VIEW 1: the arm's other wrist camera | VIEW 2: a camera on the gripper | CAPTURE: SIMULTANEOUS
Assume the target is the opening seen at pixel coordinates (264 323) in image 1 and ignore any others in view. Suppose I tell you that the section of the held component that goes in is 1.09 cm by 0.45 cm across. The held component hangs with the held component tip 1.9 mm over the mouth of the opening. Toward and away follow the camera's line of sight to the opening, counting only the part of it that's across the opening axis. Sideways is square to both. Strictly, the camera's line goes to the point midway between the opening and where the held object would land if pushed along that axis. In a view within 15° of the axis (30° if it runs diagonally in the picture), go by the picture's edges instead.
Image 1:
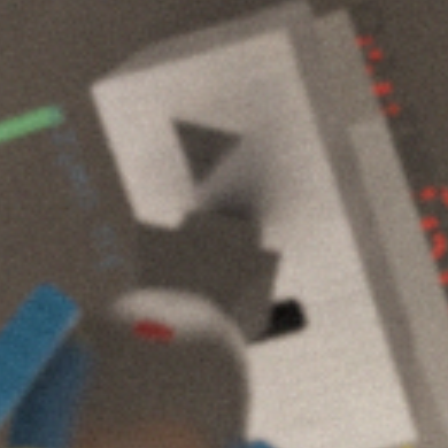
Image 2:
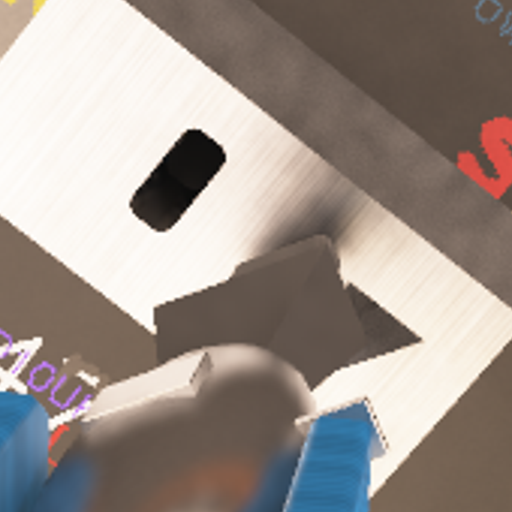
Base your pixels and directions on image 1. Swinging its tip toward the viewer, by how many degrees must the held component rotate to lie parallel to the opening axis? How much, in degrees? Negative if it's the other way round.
0
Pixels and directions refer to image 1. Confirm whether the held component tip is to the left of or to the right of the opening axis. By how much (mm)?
9 mm left
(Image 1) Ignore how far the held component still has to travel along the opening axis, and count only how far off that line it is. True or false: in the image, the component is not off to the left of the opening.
False
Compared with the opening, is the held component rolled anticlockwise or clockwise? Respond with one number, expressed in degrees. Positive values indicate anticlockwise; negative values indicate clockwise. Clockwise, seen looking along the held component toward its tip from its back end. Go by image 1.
-29
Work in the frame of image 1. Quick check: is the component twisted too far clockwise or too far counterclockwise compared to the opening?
clockwise
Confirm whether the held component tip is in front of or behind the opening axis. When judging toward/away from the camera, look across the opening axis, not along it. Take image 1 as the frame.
in front
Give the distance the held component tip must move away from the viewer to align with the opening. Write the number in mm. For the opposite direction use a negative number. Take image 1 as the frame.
11
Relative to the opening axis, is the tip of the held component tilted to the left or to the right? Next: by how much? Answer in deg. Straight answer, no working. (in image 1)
0°
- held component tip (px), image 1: (222, 231)
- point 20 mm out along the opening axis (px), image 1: (242, 398)
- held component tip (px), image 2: (287, 267)
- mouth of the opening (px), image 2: (177, 180)
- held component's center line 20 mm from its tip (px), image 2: (249, 349)
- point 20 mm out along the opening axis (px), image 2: (120, 247)
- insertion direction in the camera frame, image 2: [0.04, -0.16, 0.99]
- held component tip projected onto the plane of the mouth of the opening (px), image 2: (290, 260)
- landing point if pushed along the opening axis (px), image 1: (224, 227)
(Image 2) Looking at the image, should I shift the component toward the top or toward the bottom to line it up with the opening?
Shift it toward the top of the image.
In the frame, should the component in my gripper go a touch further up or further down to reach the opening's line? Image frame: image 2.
up
